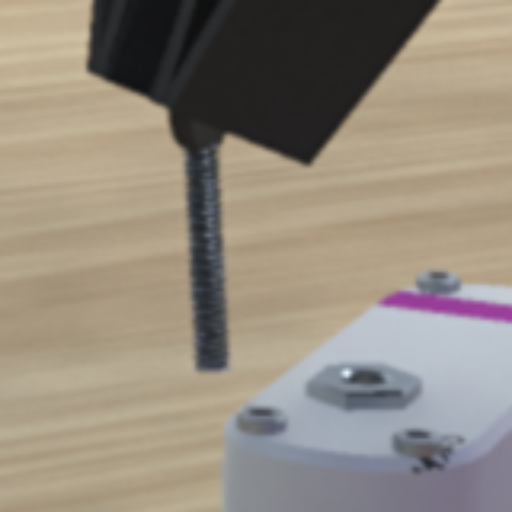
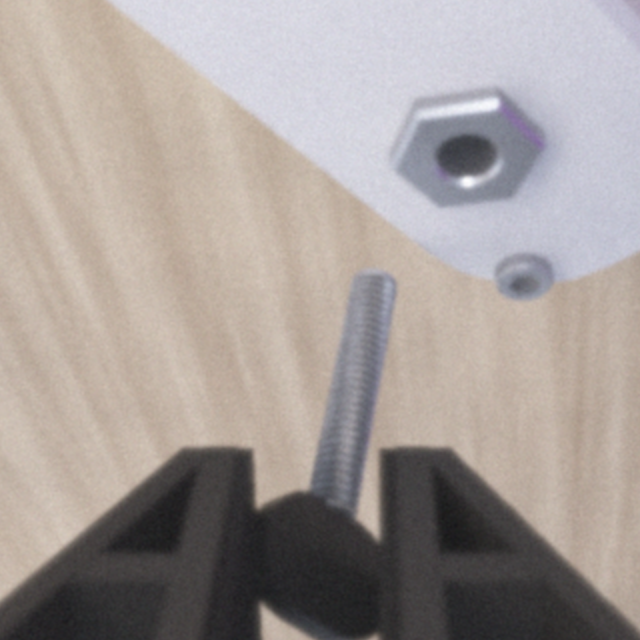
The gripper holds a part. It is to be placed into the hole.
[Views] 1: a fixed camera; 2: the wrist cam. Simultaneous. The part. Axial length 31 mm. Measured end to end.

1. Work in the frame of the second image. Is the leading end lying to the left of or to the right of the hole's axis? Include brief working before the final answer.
Leading end at (375, 282), hole at (467, 160)
Gap along the axis ≈ 0.4 mm
Pushed straight in, it lands at (375, 278)
Its miss has a component of 96.2 px left
Scale that way ≈ 12.38 px/mm
Offset = 96.2 / 12.38 = 7.8 mm
So: Left
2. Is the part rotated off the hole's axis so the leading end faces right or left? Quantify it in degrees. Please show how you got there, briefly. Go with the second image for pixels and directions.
Leading end at (375, 282)
30 mm back along its center line: (310, 615)
If it were straight, that would be at (376, 620)
The difference has a component of 65.6 px left
At about 14.67 px/mm, that's 65.6 / 14.67 = 4.5 mm
Its rear end leans asin(4.5 / 30) = 9° that way, so its leading end points right
So: 9° right
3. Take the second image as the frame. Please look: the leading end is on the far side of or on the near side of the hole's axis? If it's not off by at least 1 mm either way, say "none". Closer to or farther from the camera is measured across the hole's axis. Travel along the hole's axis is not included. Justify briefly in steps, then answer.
The second image: leading end at (375, 282), hole at (467, 160)
The first image: leading end at (212, 369), hole at (364, 377)
Let g be the gap along the axis, d the offset away from the second image's camera, and s the offset to the right in the second image
s ≈ -7.8 mm
In the second image it looks 9.7 mm out along the axis: 0.7 g + 0.71 d + 0.04 s = 9.7
In the first image it looks 0.1 mm out along the axis: 0.96 g - 0.16 d - 0.23 s = 0.1
Solving: g = 0.5 mm, d = 13.6 mm
So: Far side
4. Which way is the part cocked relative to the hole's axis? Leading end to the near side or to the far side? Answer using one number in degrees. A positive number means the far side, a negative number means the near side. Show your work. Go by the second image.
If it were straight, the part would be seen about 50° from end-on
It's seen about 50° from end-on
Its rear end leans 50 - 50 = 0°
So: 0
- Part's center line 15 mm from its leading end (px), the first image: (204, 220)
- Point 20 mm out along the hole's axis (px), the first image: (371, 183)
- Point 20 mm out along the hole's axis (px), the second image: (484, 373)
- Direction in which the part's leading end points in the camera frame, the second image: [0.15, -0.72, 0.68]
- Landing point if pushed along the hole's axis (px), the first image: (212, 373)
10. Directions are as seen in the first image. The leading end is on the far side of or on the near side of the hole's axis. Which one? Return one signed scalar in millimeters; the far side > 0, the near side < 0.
-0.8
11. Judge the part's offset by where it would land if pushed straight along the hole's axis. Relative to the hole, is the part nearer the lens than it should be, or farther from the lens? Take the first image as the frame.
Nearer
